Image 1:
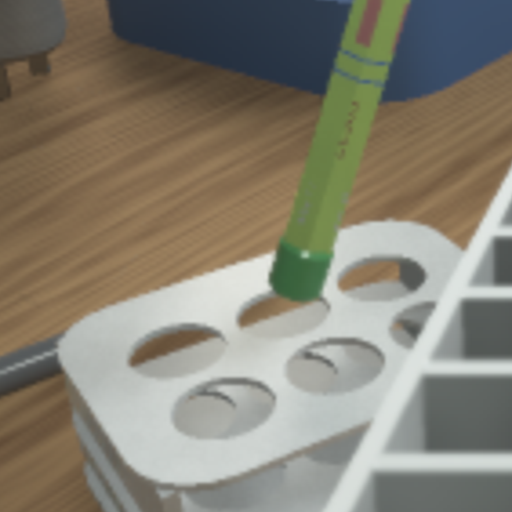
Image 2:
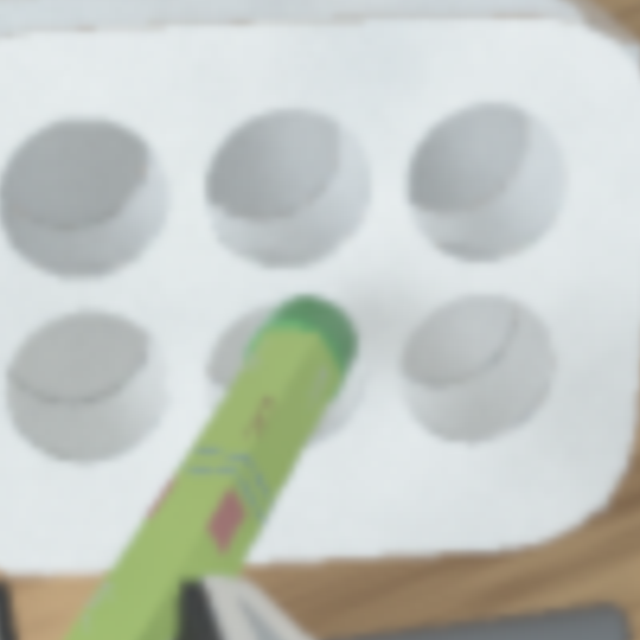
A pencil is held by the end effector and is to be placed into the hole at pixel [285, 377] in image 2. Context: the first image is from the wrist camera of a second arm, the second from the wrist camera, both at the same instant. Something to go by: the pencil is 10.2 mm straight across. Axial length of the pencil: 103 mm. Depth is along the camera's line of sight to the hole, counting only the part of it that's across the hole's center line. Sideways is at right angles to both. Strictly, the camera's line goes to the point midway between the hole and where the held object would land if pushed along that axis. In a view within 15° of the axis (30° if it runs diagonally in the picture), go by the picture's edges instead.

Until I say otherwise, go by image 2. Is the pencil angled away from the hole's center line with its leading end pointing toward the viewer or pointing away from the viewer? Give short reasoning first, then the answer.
Leading end at (311, 339)
50 mm back along its center line: (197, 532)
If it were straight, that would be at (421, 575)
The difference has a component of 106.8 px toward the viewer
At about 10.35 px/mm, that's 106.8 / 10.35 = 10.3 mm
Its rear end leans asin(10.3 / 50) = 12° that way, so its leading end points away from the viewer
Answer: away
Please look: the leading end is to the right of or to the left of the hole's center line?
right
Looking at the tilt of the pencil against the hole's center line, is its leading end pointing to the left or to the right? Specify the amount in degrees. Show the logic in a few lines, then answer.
Leading end at (311, 339)
50 mm back along its center line: (197, 532)
If it were straight, that would be at (421, 575)
The difference has a component of 187.4 px to the left
At about 11.92 px/mm, that's 187.4 / 11.92 = 15.7 mm
Its rear end leans asin(15.7 / 50) = 18° that way, so its leading end points to the right
Answer: right, 18 deg
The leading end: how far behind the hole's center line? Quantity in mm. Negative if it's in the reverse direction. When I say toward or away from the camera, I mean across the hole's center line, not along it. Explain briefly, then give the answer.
Image 2: leading end at (311, 339), hole at (285, 377)
Image 1: leading end at (293, 291), hole at (283, 312)
Let g be the gap along the axis, d the offset away from image 2's camera, and s the offset to the right in image 2
s ≈ 4.2 mm
In image 2 it looks -2.6 mm out along the axis: 0.44 g + 0.9 d - 0.02 s = -2.6
In image 1 it looks 3.6 mm out along the axis: 0.85 g + 0.37 d - 0.37 s = 3.6
Solving: g = 9.2 mm, d = -7.3 mm
Answer: -7.3
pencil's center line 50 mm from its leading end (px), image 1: (370, 36)
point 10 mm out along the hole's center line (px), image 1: (277, 268)
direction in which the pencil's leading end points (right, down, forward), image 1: [-0.31, 0.90, 0.31]
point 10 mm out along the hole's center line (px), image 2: (302, 417)
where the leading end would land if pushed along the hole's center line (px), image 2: (295, 304)
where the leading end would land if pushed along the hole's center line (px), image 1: (298, 334)
